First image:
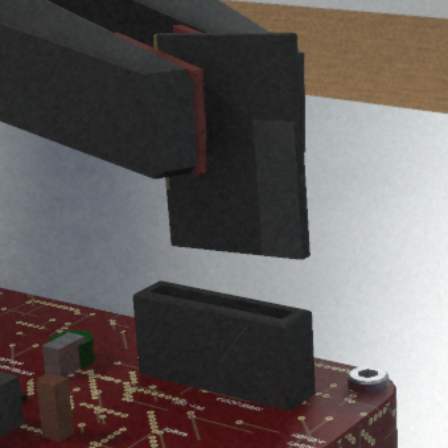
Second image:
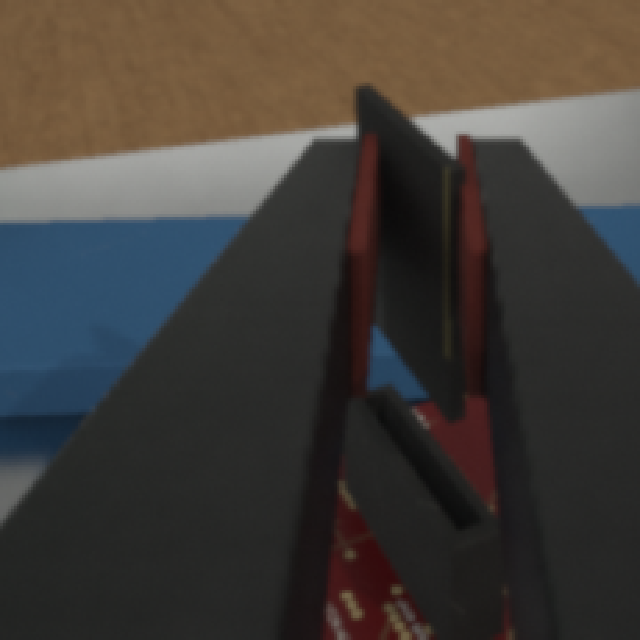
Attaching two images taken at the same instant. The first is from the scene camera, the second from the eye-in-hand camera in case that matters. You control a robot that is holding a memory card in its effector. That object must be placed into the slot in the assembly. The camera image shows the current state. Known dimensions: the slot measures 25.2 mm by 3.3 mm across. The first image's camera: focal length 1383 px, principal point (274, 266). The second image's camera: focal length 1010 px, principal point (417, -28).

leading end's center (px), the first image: (238, 251)
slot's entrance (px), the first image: (219, 301)
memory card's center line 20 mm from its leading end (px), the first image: (228, 117)
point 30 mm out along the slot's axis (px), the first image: (206, 109)
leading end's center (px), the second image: (409, 360)
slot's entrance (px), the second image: (418, 455)
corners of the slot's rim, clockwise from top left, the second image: (362, 399), (385, 392), (484, 521), (457, 532)
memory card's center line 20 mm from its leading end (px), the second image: (407, 216)
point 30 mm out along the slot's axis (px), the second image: (422, 223)
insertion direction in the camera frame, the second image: [-0.02, 0.98, 0.22]
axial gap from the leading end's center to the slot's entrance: 9.3 mm
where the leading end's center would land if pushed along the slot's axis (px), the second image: (408, 426)
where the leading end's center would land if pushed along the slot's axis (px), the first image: (242, 309)
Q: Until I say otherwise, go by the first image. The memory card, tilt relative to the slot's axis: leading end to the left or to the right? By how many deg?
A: right, 1 degree
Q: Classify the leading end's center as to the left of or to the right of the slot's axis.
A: right
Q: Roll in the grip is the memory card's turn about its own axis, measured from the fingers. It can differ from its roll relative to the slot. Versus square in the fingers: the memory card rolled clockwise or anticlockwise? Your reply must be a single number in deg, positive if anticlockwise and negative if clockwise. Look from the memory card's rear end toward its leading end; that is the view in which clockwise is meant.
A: +27
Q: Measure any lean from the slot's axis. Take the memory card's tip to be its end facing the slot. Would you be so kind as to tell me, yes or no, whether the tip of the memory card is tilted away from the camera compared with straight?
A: No
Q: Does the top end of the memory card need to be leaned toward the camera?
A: Yes
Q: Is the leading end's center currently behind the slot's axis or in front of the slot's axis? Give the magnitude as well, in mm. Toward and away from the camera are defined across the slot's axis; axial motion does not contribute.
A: in front, 4.2 mm
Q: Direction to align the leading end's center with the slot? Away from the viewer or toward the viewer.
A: away
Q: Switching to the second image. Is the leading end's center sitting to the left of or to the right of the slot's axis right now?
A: left
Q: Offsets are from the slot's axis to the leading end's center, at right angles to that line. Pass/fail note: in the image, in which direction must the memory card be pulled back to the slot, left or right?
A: Right
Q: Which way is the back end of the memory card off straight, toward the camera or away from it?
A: Toward the camera, by 5°.
